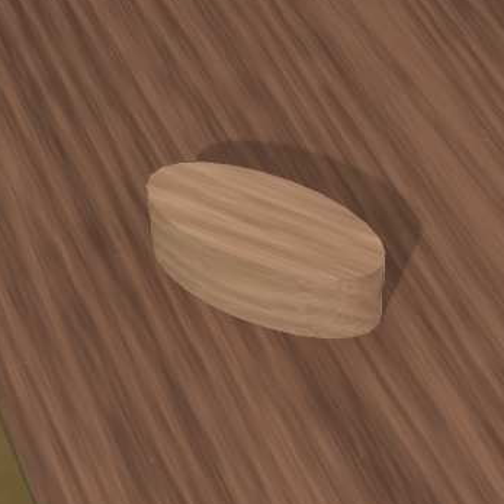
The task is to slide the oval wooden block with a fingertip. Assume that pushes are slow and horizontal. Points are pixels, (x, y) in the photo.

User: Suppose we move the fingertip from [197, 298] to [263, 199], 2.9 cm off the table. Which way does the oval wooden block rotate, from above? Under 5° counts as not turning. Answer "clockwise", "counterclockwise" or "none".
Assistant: clockwise
